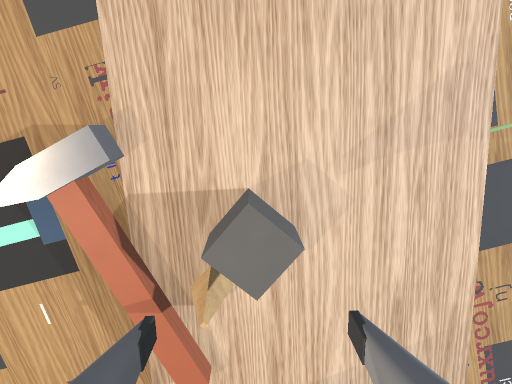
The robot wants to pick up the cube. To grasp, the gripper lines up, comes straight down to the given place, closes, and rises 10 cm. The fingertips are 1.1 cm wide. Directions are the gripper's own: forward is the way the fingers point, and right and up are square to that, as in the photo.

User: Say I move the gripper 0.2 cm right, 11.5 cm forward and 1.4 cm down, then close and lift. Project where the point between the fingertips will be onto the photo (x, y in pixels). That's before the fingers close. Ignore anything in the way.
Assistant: (253, 256)

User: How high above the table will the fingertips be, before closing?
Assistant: 1.9 cm

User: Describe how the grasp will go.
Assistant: It slips out as the fingers close.
